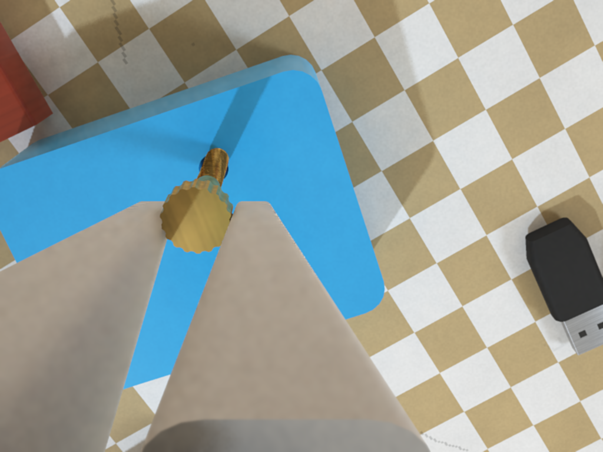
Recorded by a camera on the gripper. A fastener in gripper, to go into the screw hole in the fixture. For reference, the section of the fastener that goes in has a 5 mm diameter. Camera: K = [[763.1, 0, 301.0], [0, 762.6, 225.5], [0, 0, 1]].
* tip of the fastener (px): (217, 158)
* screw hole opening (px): (213, 168)
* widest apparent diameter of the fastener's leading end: 23 px
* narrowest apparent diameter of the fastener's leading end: 22 px
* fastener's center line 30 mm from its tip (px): (199, 209)
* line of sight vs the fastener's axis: 18°
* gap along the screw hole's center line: 0.11 cm
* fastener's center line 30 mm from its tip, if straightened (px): (204, 201)
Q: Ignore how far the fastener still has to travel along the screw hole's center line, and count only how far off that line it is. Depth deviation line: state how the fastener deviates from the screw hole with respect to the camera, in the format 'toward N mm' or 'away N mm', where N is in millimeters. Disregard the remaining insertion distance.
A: toward 2.6 mm
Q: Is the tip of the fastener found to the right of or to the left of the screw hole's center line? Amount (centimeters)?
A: right, 0.02 cm
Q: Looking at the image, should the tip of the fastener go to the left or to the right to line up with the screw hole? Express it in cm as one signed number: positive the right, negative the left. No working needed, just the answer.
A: -0.02
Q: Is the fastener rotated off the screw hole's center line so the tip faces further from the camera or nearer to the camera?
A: nearer
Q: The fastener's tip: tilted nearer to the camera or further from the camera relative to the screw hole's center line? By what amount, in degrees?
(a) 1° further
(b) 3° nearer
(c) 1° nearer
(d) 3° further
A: b
